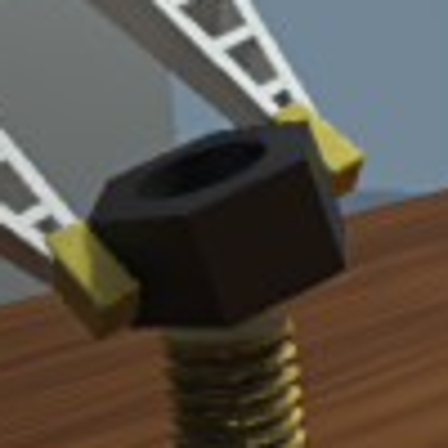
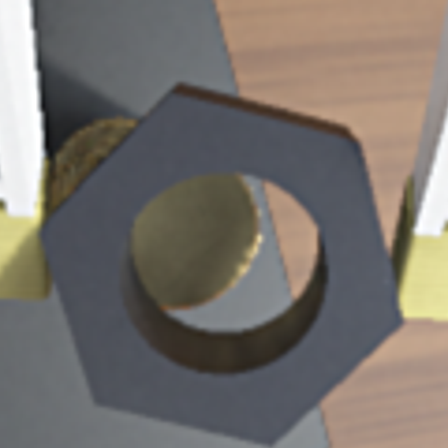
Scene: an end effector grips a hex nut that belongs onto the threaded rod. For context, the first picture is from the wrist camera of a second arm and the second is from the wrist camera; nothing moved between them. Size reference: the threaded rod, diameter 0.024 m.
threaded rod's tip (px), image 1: (225, 326)
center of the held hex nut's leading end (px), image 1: (238, 274)
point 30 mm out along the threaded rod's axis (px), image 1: (206, 156)
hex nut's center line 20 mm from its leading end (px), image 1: (200, 171)
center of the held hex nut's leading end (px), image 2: (224, 242)
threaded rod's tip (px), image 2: (179, 230)
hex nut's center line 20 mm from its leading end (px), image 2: (223, 275)
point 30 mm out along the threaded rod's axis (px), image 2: (242, 277)
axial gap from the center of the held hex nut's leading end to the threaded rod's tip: 8 mm
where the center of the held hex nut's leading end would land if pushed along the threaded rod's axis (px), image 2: (208, 231)
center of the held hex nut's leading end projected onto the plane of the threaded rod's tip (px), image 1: (244, 321)
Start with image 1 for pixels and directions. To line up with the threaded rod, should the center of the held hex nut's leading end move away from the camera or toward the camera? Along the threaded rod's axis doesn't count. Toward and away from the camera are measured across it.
toward
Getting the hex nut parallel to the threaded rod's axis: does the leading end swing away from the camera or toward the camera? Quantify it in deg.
toward, 9.6°
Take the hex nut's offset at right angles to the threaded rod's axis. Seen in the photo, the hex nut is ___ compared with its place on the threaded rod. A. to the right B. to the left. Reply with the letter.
A
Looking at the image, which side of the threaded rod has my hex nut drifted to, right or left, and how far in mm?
Right, 3 mm
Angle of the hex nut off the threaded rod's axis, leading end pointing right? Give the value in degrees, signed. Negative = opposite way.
13.2
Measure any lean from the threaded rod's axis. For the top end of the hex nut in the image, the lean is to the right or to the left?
left
